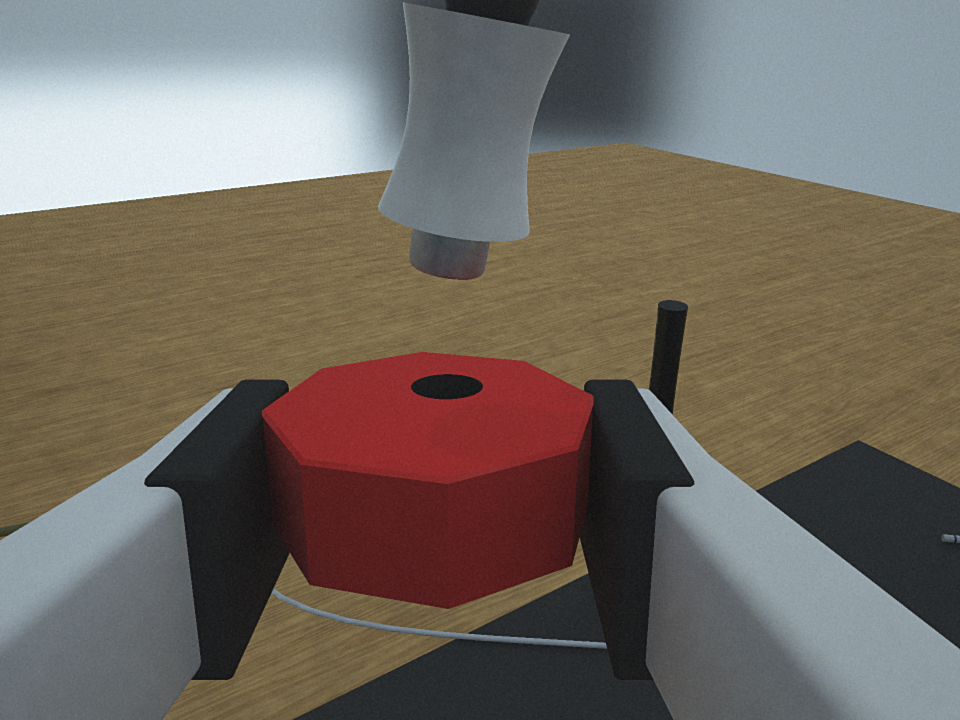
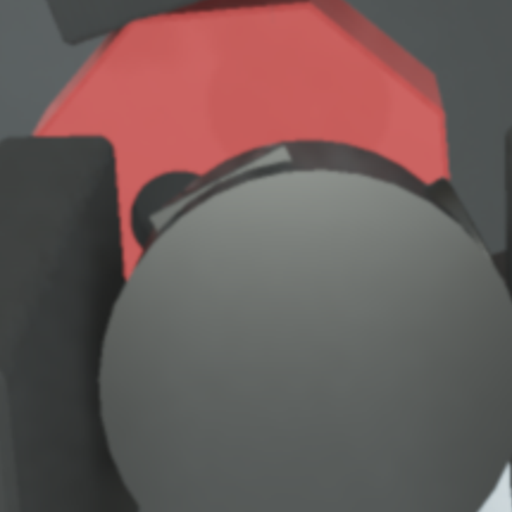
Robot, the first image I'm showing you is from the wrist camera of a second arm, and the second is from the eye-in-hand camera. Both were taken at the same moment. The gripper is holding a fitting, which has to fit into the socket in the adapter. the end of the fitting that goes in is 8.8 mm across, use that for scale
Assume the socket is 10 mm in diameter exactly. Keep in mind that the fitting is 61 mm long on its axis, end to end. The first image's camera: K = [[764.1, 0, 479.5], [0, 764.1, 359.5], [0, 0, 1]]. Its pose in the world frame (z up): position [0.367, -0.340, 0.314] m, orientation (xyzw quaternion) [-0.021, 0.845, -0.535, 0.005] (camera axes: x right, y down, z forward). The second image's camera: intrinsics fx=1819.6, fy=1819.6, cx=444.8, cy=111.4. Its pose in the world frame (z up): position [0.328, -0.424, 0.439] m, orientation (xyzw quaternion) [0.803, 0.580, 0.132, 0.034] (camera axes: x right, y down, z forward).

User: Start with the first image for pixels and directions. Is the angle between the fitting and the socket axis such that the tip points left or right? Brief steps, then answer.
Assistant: Tip at [446, 267]
20 mm back along its center line: [476, 85]
If it were straight, that would be at [444, 81]
The difference has a component of 31.0 px right
At about 9.5 px/mm, that's 31.0 / 9.5 = 3.3 mm
Its back end leans asin(3.3 / 20) = 9° that way, so its tip points left
Answer: left

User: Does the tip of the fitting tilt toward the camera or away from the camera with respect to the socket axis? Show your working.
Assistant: If it were straight, the fitting would be seen about 78° from end-on
It's seen about 73° from end-on
Its back end leans 78 - 73 = 5° toward the camera, so its tip points away from the camera
Answer: away

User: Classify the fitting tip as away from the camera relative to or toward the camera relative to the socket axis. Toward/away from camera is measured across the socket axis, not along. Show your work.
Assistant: The first image: tip at [446, 267], socket at [446, 386]
The second image: tip at [300, 232], socket at [180, 219]
Let g be the gap along the axis, d the offset away from the first image's camera, and s the offset to the right in the first image
s ≈ 0.1 mm
In the first image it looks 13.6 mm out along the axis: 0.94 g + 0.35 d = 13.6
In the second image it looks 10.3 mm across the axis (right is positive): -0.8 d - 0.6 s = 10.3
Solving: g = 19.3 mm, d = -13.0 mm
Answer: toward
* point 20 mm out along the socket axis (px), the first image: [445, 242]
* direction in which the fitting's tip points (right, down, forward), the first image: [-0.17, 0.90, 0.40]
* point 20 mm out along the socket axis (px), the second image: [163, 290]
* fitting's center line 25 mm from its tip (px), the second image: [304, 277]
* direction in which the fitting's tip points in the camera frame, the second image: [-0.09, -0.07, 0.99]
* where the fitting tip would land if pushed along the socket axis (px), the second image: [302, 169]
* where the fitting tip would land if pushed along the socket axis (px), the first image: [447, 423]

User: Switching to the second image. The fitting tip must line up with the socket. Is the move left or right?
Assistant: left

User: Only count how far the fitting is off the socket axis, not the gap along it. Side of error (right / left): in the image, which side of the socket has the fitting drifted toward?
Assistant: Right

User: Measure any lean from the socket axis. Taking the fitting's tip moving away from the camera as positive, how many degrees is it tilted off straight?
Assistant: 11°
